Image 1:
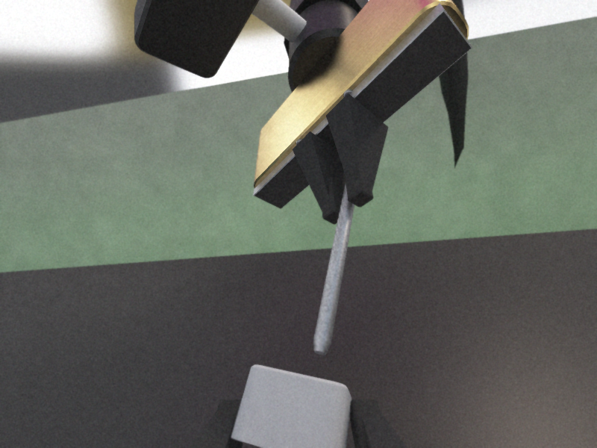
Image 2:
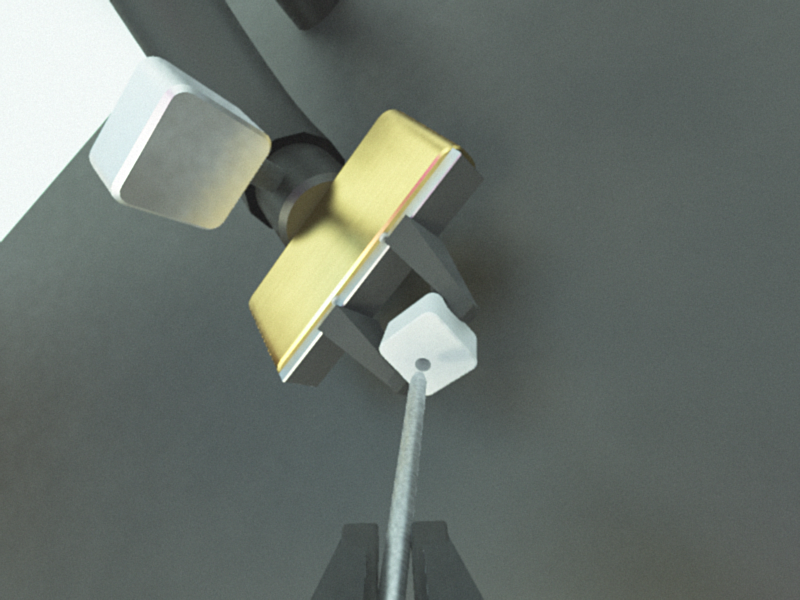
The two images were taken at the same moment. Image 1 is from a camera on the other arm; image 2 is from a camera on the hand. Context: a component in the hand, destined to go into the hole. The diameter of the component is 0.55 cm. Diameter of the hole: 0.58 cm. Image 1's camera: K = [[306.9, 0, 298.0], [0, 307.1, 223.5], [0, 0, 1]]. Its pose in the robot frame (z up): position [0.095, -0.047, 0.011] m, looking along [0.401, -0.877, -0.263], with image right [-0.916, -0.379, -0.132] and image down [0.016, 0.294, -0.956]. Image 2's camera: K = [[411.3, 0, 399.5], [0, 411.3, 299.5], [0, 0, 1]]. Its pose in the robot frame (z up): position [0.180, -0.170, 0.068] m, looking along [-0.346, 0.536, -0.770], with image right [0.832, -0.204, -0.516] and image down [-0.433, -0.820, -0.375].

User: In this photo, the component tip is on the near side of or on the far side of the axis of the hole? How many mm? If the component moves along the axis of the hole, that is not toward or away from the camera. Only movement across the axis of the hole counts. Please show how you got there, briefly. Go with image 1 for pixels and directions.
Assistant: Image 1: tip at (320, 352), hole at (317, 384)
Image 2: tip at (419, 375), hole at (422, 364)
Let g be the gap along the axis, d the offset away from image 1's camera, and s the offset to the right in image 1
s ≈ -0.7 mm
In image 1 it looks 8.4 mm out along the axis: 0.99 g - 0.1 d = 8.4
In image 2 it looks -0.5 mm across the axis (right is positive): 0.85 d - 0.52 s = -0.5
Solving: g = 8.4 mm, d = -1.0 mm
=> Near side, 1.0 mm
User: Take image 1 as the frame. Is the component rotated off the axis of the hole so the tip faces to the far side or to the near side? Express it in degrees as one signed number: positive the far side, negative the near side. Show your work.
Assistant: Tip at (320, 352)
50 mm back along its center line: (344, 221)
If it were straight, that would be at (343, 217)
The difference has a component of 4.1 px to the far side
At about 1.48 px/mm, that's 4.1 / 1.48 = 2.8 mm
Its back end leans asin(2.8 / 50) = 3° that way, so its tip points to the near side
=> -3
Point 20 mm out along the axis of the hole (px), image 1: (328, 316)
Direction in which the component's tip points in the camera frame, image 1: [-0.23, 0.78, -0.58]
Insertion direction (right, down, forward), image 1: [-0.22, 0.82, -0.53]
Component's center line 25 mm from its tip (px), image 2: (412, 431)
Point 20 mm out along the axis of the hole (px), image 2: (416, 400)
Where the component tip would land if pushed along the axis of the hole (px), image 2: (422, 361)
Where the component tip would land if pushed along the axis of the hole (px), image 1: (314, 383)
